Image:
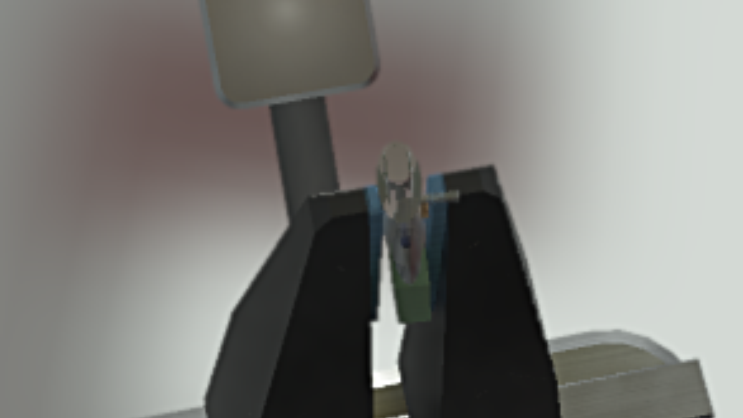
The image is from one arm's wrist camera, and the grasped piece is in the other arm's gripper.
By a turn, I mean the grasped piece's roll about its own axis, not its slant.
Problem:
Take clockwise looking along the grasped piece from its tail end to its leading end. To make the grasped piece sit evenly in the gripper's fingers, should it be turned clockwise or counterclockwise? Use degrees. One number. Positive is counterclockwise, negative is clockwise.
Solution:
-6
